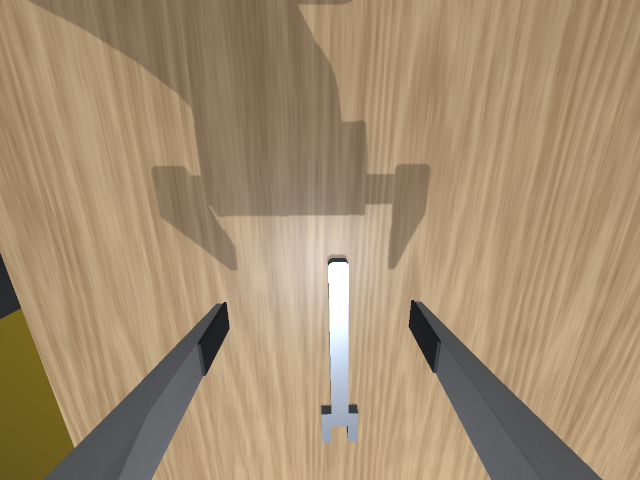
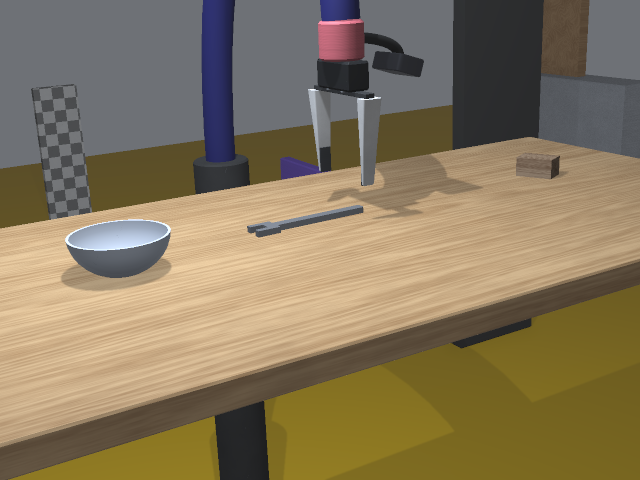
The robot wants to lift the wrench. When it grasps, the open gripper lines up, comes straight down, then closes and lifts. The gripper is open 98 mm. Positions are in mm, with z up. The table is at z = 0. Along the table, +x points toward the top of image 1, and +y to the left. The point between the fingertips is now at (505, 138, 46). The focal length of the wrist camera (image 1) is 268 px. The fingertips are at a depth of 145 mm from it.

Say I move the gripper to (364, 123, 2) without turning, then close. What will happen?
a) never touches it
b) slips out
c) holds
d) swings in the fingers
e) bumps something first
c

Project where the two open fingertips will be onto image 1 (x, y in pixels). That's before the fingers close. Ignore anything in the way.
(279, 430) and (394, 428)
